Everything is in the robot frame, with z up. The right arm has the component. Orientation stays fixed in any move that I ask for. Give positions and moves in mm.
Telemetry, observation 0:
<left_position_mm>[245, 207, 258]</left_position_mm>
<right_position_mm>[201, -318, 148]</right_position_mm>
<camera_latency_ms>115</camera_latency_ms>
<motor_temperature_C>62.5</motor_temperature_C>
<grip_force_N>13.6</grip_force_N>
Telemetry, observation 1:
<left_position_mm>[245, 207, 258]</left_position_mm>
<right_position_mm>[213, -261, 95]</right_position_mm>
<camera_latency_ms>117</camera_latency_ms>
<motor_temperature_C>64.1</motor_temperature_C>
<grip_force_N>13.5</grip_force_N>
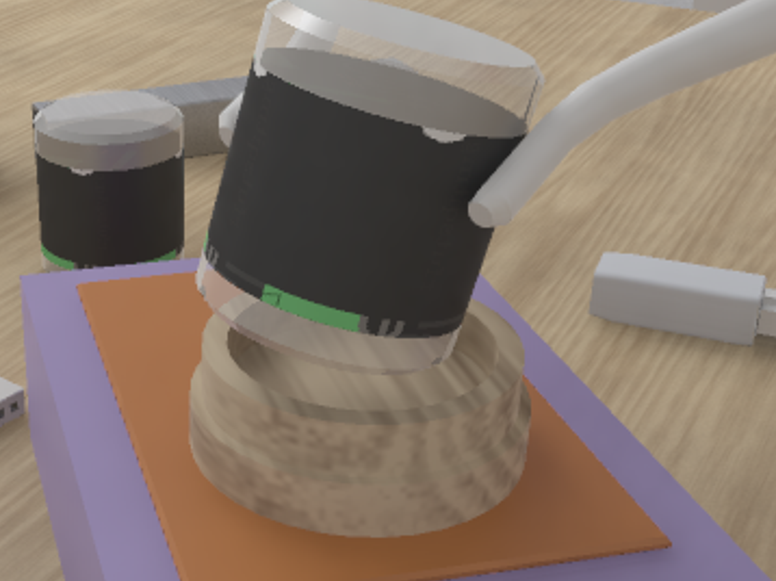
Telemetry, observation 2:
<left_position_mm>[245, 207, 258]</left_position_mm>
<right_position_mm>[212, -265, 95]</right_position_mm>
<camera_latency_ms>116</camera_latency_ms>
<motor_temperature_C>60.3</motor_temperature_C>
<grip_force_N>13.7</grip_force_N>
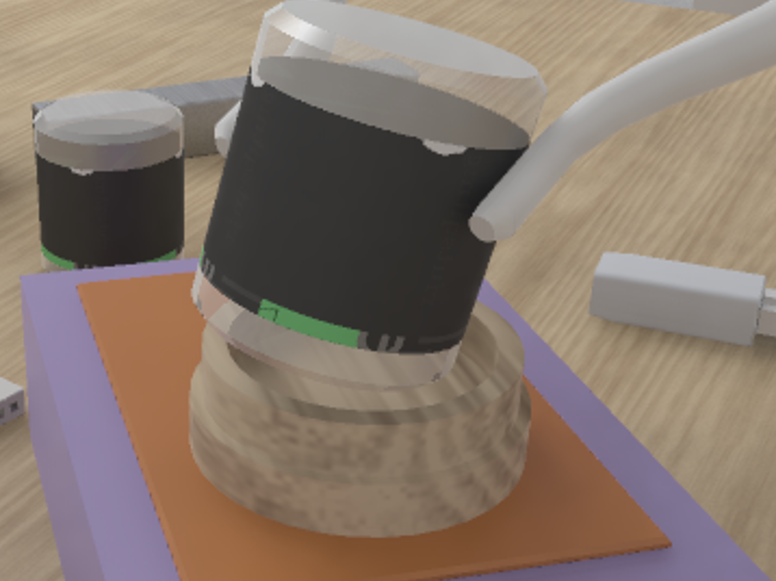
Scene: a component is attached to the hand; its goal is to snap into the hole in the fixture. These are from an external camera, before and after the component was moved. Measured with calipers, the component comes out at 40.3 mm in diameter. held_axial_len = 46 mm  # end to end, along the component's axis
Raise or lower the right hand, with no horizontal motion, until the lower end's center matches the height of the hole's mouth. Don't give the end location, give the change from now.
[0, 0, -10]
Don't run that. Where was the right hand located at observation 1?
[213, -261, 95]
